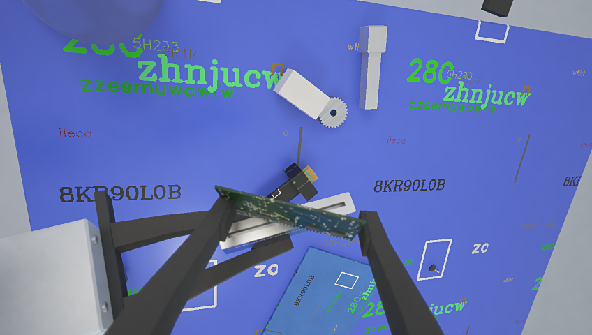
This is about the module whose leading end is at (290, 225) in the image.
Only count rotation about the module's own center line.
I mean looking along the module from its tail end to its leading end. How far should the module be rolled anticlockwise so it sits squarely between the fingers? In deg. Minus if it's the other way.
8
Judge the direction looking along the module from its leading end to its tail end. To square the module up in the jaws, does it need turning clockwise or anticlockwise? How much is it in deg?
8° clockwise
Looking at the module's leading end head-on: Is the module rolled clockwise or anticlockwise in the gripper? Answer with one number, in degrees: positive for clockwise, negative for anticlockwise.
-8
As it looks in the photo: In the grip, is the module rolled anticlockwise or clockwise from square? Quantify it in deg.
8° clockwise
